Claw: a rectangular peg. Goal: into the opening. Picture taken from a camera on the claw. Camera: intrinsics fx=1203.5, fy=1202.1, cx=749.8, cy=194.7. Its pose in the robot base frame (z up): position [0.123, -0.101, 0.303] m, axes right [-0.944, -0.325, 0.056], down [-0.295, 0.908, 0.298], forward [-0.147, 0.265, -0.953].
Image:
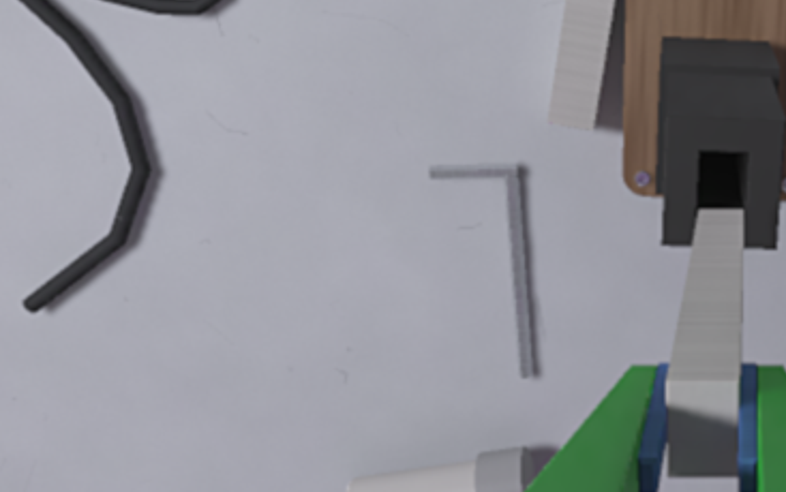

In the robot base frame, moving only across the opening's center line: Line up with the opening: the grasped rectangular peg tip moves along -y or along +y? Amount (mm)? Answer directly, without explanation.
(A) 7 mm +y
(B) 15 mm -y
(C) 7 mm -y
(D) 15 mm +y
C
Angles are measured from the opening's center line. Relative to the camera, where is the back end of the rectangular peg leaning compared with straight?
Toward the camera
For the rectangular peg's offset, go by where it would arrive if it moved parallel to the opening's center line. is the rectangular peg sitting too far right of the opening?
no
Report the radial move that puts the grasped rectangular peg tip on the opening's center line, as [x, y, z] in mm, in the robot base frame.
[1.5, -6.6, 0.0]
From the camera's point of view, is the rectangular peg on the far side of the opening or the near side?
The far side
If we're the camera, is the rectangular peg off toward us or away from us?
away from us
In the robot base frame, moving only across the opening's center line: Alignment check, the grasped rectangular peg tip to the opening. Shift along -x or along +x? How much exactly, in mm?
+x, 1 mm
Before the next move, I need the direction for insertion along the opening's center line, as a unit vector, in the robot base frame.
[0.00, 0.00, -1.00]
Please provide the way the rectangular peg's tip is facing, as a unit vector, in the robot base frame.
[-0.08, 0.07, -0.99]
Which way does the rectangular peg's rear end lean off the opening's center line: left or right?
Left
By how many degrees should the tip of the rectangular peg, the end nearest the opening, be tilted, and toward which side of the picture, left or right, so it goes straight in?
3° to the left
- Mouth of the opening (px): [722, 184]
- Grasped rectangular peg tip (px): [721, 240]
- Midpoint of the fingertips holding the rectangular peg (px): [707, 377]
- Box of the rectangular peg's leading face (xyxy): [699, 209, 743, 270]
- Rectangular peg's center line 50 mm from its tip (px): [713, 320]
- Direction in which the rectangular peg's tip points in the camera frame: [0.00, -0.20, 0.98]
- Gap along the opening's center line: 14 mm
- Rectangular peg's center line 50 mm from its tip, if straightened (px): [732, 351]
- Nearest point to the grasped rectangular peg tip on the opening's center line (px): [725, 206]
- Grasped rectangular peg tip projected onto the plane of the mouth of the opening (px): [719, 216]
